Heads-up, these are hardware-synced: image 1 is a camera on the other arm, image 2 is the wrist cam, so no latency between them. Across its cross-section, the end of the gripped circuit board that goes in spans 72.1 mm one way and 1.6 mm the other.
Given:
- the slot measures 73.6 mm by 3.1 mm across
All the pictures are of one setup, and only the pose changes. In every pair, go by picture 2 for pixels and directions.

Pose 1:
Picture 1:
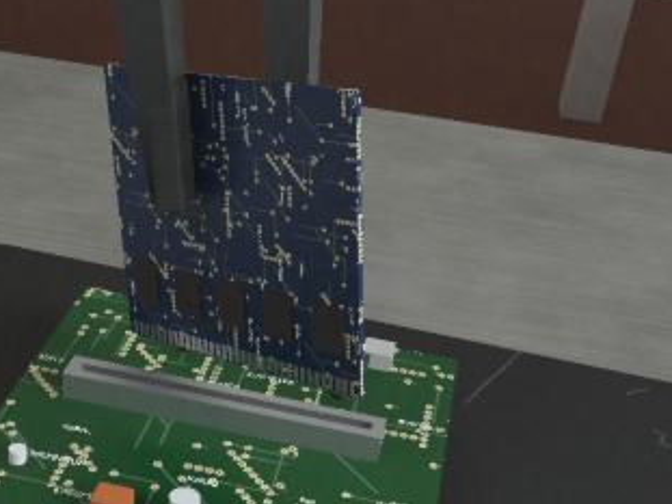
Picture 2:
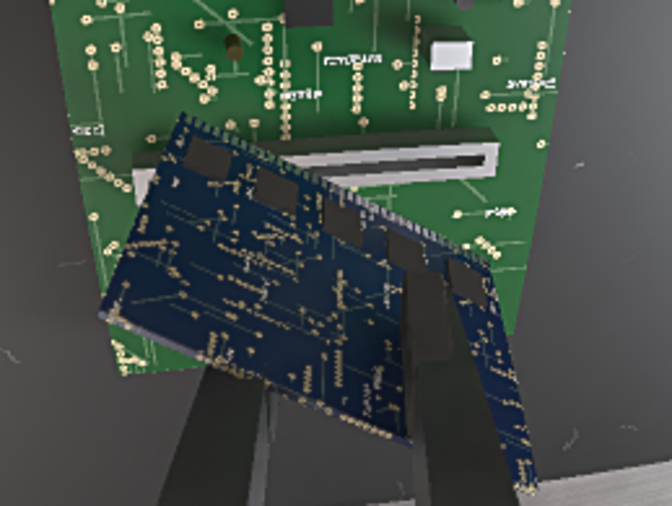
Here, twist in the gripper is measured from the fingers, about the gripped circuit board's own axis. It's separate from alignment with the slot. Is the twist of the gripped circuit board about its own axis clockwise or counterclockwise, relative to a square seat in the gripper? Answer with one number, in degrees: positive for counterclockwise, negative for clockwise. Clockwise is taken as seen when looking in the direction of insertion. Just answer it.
-28

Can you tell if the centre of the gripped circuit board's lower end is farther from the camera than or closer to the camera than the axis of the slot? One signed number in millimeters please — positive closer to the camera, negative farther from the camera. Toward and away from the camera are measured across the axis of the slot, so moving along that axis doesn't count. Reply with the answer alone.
+0.6

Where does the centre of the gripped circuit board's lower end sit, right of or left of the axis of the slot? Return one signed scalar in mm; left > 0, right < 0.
-2.9

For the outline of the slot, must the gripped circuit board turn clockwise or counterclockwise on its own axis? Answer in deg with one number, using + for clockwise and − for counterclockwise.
-28

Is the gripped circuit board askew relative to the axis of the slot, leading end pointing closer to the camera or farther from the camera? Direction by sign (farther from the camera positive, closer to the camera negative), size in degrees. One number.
+9
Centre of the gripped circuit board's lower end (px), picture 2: [340, 189]
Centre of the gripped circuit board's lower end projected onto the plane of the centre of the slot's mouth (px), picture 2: [332, 165]

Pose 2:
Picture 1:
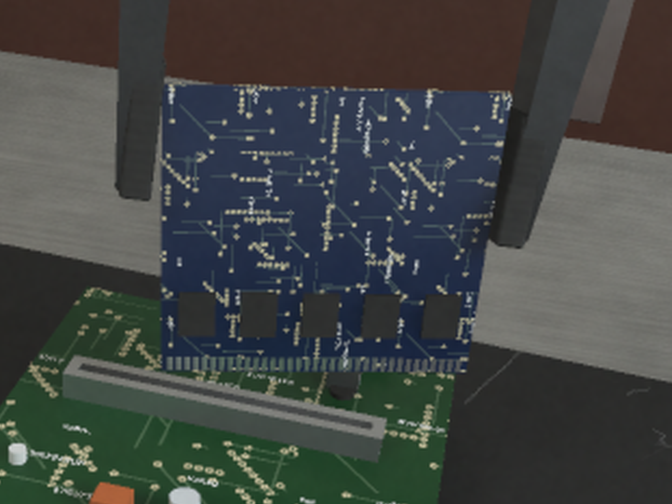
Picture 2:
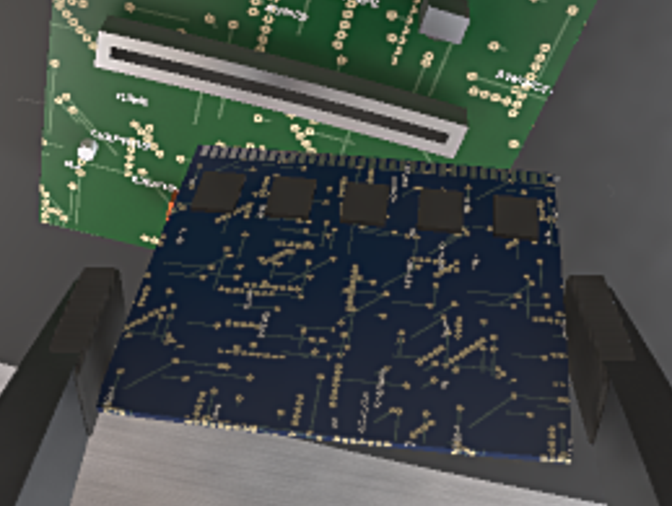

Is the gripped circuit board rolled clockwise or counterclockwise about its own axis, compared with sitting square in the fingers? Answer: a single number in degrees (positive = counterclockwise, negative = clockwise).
0

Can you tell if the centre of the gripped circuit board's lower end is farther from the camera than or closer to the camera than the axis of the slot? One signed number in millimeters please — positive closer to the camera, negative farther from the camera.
-4.0

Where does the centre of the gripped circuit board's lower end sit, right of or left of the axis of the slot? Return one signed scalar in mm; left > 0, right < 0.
-20.7

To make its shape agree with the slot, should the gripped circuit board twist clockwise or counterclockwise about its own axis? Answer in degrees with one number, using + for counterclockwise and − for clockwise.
-16

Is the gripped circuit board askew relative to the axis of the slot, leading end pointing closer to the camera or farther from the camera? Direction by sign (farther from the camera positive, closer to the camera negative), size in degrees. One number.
+1
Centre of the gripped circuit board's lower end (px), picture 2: [373, 159]
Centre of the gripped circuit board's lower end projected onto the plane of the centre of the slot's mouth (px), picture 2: [376, 122]
